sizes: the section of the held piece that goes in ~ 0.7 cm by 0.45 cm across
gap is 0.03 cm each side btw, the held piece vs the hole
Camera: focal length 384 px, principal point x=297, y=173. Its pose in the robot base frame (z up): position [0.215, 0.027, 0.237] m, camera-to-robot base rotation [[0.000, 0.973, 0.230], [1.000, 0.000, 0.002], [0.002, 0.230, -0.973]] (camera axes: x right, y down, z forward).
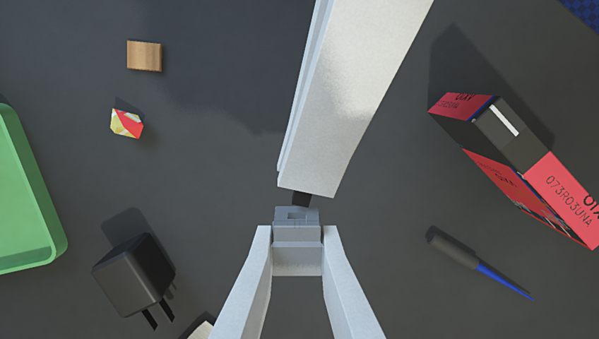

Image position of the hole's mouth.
x=297, y=215
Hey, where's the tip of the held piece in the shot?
x=299, y=203
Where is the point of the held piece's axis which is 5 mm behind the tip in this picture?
x=302, y=193
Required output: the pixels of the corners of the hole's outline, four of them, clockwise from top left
x=287, y=212, x=306, y=212, x=306, y=218, x=287, y=218
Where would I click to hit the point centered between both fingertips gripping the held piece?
x=304, y=180
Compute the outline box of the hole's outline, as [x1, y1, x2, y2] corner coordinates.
[287, 212, 306, 218]
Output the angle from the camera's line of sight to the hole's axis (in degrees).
58.7
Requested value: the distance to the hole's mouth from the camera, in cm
15.6 cm
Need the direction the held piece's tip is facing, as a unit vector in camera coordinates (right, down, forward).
[-0.24, 0.86, 0.45]
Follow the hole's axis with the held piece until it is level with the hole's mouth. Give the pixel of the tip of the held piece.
x=299, y=210
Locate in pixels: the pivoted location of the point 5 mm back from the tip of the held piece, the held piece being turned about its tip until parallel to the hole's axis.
x=299, y=192
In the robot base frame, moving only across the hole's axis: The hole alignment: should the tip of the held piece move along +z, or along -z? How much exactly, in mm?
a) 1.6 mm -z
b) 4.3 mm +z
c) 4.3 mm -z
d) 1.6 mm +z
b
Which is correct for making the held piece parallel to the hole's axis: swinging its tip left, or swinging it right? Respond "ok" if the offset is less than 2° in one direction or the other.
right
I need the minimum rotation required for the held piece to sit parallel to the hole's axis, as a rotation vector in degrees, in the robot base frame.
[3, -3, 14]
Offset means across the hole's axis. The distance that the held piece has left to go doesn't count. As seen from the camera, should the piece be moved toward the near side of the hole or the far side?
near
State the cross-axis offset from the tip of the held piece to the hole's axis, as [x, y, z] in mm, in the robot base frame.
[0.9, -1.1, 4.3]
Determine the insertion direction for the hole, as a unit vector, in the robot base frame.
[0.98, 0.00, -0.20]
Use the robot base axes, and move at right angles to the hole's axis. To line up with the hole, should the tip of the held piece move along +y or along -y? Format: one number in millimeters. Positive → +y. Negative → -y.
-1.1
